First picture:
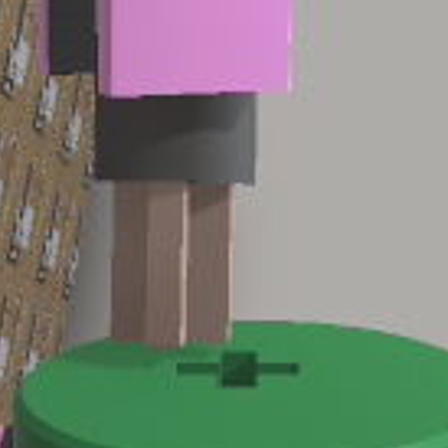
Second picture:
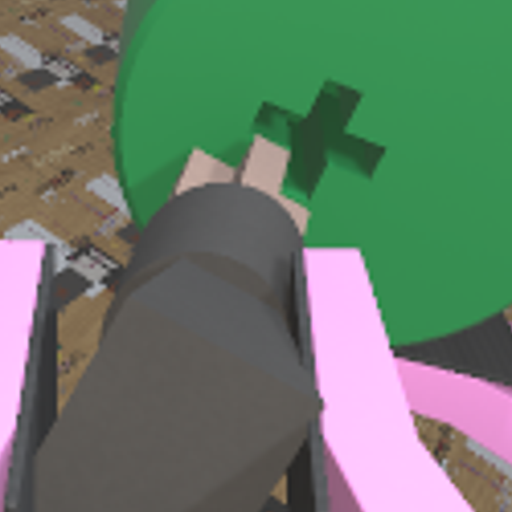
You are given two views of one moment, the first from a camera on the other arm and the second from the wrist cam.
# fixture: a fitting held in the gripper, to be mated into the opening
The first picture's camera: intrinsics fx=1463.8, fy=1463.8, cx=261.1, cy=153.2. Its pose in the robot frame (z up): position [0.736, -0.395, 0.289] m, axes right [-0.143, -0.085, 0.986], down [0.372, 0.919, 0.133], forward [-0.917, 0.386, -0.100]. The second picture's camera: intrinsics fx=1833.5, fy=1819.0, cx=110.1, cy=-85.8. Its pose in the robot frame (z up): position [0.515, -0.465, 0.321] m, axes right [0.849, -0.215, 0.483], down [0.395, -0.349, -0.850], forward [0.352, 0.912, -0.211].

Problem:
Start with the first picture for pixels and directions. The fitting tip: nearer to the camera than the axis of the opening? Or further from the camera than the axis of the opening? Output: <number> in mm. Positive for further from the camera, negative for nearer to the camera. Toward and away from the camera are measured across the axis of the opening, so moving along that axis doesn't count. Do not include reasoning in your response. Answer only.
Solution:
4.9

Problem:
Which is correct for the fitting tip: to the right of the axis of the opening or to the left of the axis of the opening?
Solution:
Left

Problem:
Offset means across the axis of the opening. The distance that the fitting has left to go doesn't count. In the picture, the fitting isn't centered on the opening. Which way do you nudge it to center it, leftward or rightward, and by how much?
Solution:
Rightward, 7.1 mm

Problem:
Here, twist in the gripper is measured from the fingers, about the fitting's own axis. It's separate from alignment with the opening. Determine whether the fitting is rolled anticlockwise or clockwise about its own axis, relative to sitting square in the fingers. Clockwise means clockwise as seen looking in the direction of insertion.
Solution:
Clockwise

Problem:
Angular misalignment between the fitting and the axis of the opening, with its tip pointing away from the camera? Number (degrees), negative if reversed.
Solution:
-10.0

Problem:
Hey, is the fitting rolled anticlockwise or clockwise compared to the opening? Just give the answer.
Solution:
Clockwise

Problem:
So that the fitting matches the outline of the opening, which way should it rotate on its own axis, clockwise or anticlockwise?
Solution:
Anticlockwise
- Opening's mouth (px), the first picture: [237, 368]
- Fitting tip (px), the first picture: [170, 341]
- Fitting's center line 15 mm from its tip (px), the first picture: [173, 202]
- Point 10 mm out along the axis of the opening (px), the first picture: [237, 275]
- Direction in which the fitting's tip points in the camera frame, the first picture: [-0.02, 1.00, -0.03]
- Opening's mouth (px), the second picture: [317, 141]
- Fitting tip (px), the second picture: [243, 192]
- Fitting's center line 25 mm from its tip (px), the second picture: [204, 311]
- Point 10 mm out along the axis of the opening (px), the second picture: [323, 190]
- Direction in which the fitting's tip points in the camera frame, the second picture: [0.20, -0.26, 0.95]
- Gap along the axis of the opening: 1.6 mm
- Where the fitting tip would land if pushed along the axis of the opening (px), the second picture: [243, 184]
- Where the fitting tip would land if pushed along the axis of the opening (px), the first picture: [171, 356]

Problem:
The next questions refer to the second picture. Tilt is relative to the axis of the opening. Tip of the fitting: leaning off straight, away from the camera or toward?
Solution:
Away

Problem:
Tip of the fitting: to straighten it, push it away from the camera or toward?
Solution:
Toward
